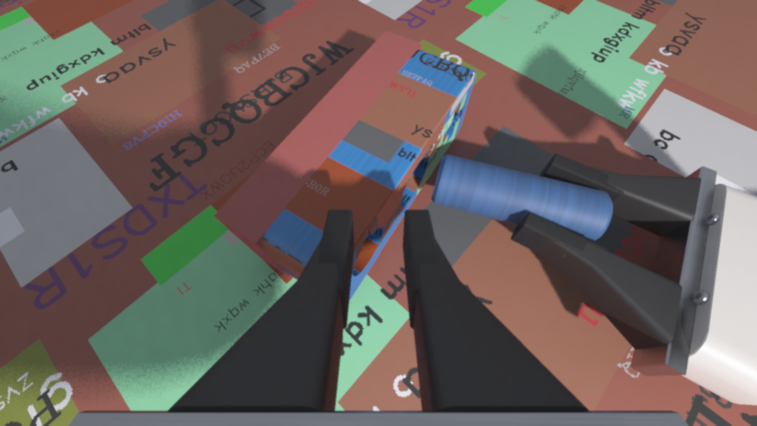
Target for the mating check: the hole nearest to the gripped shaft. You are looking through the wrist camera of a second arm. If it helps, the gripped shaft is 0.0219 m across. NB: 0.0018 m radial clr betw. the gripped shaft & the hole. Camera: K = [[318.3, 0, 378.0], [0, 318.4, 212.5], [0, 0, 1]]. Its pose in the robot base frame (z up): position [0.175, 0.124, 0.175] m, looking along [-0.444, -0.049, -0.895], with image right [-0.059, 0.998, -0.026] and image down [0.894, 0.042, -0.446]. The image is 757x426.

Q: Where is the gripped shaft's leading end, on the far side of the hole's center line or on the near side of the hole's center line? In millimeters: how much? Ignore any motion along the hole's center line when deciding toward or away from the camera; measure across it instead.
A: 3 mm to the far side

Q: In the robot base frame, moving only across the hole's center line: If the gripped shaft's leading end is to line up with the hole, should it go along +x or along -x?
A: +x

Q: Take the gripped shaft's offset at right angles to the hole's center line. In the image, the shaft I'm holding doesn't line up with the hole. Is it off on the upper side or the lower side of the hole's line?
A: upper

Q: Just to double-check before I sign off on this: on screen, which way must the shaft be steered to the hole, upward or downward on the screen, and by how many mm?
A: Downward, 5 mm

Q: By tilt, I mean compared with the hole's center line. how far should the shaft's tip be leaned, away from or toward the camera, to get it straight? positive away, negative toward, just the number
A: +8°

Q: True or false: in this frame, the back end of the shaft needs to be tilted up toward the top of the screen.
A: False

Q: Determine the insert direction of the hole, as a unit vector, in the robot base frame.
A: [-0.48, -0.88, 0.00]

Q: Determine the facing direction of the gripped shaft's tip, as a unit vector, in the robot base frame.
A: [-0.24, -0.97, 0.01]

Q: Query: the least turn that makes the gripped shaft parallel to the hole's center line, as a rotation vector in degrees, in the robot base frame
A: [0, 0, -14]

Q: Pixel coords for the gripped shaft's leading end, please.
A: (436, 178)

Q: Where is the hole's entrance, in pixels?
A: (415, 181)

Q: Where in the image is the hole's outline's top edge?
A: (428, 154)

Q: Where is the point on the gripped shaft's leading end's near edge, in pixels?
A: (436, 177)

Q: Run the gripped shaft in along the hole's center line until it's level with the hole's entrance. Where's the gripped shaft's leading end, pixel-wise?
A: (421, 170)
